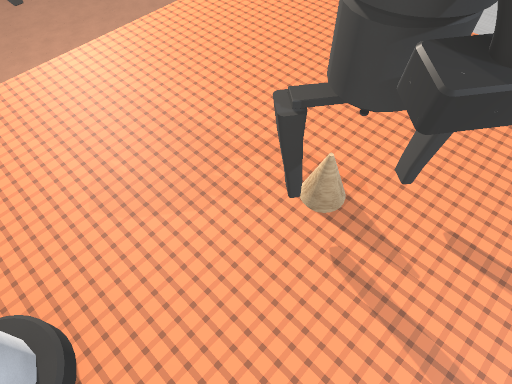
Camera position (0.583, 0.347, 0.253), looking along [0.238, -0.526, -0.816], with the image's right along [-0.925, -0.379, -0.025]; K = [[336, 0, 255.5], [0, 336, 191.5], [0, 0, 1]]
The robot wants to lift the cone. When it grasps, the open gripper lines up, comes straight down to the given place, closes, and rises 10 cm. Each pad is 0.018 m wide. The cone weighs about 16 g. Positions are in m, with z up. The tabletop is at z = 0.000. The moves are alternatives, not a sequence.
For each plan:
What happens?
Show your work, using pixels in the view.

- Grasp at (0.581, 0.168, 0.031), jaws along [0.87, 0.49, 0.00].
Open fingertips: (298, 188) and (397, 176)
Their height above the table: 0.031 m
Way in: clear.
The fingers overlap it by 0.016 m from their tips.
They meet a corner or a slope.
That's too steep for friction to hold.
Answer: It slips out as the fingers close.

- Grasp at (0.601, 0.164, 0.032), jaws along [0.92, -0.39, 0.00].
Open fingertips: (289, 145) and (368, 199)
Their height above the table: 0.032 m
Way in: clear.
The fingers overlap it by 0.021 m from their tips.
Width at the pads: 0.018 m
Once gripped, the pads press on it about 20° from head-on.
Weight: about 16 g
Center of mass: (324, 183), 0.000 m horizontally from the middle of where it's gripped
The pads can hold that.
Answer: It's held firmly, and lifts cleanly.

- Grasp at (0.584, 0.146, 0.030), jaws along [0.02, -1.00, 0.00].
Open fingertips: (339, 201) and (359, 130)
Their height above the table: 0.030 m
Way in: clear.
The fingers overlap it by 0.008 m from their tips.
They only catch its edge, so the first finger pushes it aside.
Answer: A finger catches its edge, and pushes it aside.

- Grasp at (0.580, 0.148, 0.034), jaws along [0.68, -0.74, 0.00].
Open fingertips: (332, 130) and (383, 201)
Their height above the table: 0.034 m
Way in: clear.
Between the pads: nothing. They close 0.008 m to the side of it.
Answer: The fingers miss it, and close on air.

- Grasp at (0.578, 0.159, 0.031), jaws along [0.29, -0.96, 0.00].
Open fingertips: (358, 218) and (351, 139)
Their height above the table: 0.031 m
Way in: clear.
Between the pads: nothing. They close 0.004 m to the side of it.
Answer: The fingers miss it, and close on air.
